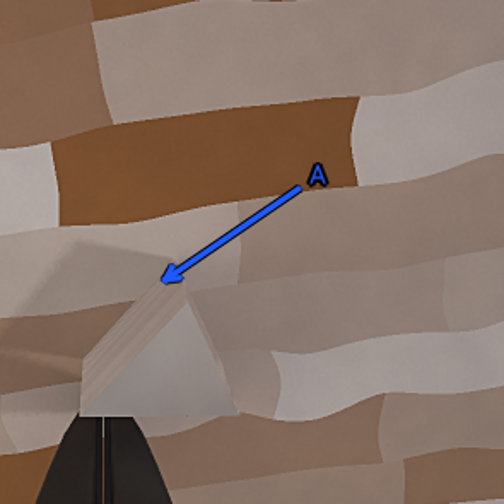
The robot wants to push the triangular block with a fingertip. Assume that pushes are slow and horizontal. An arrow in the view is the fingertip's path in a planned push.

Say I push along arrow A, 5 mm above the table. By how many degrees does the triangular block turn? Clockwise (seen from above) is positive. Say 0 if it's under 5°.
-41
